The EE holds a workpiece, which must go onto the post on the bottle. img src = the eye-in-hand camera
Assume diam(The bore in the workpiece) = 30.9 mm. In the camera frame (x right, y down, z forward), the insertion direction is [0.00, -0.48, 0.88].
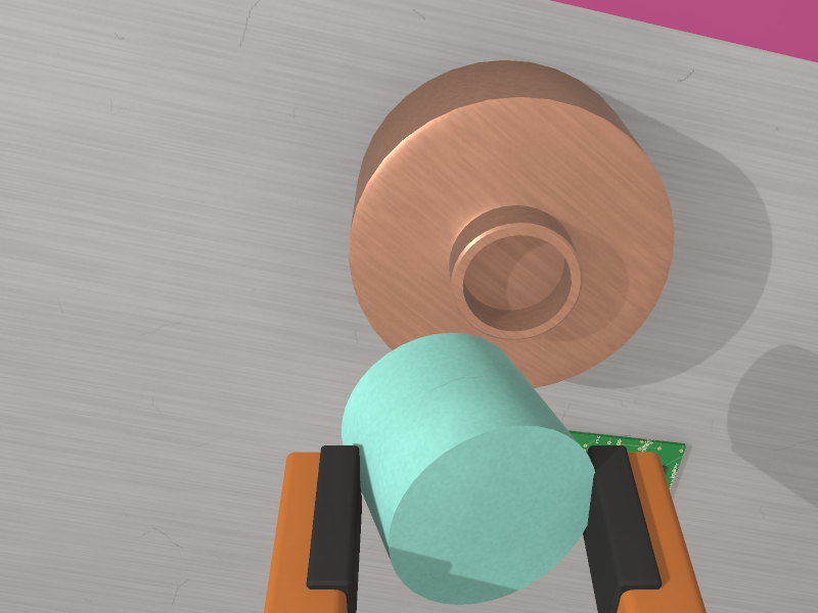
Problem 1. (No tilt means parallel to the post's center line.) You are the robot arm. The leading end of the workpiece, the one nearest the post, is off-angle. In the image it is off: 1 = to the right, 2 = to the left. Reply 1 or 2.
2

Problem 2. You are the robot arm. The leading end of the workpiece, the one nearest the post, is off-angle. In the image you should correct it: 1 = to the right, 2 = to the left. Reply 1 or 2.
1

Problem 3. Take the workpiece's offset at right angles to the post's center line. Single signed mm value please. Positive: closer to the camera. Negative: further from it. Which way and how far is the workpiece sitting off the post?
-2.3

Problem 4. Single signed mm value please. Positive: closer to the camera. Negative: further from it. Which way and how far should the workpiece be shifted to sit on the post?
2.3

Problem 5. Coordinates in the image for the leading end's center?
(433, 415)

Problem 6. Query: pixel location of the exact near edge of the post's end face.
(510, 227)

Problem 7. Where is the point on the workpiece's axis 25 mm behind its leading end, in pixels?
(485, 502)

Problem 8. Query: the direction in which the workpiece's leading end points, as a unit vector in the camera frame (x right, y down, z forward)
[-0.31, -0.45, 0.84]

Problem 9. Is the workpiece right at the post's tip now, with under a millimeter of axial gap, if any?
no

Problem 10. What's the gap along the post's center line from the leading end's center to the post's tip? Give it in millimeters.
42.0 mm

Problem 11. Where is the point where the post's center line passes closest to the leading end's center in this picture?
(542, 391)

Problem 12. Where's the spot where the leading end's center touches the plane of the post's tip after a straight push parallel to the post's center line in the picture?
(428, 305)
